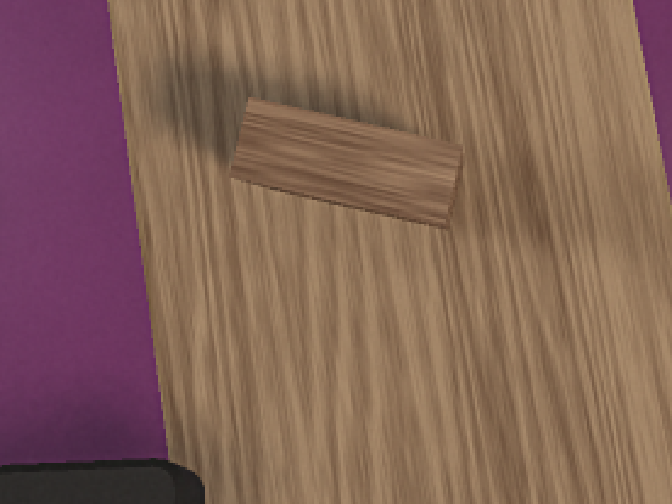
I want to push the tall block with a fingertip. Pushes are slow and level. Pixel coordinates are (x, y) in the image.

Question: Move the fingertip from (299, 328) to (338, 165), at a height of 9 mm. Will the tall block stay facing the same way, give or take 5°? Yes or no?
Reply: No
